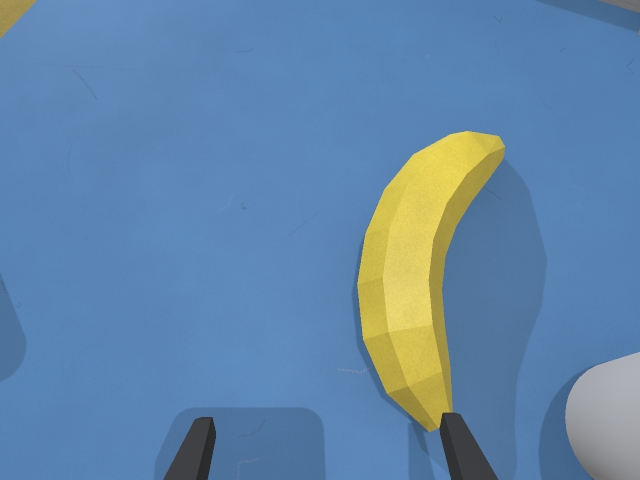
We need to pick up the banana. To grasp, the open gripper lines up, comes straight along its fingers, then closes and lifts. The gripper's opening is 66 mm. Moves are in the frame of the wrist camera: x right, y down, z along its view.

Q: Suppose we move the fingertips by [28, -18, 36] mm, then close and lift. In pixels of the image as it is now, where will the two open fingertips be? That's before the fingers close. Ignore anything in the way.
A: [311, 337] and [489, 334]

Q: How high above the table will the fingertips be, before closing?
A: 8 mm

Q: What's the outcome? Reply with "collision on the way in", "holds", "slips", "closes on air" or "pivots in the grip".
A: holds
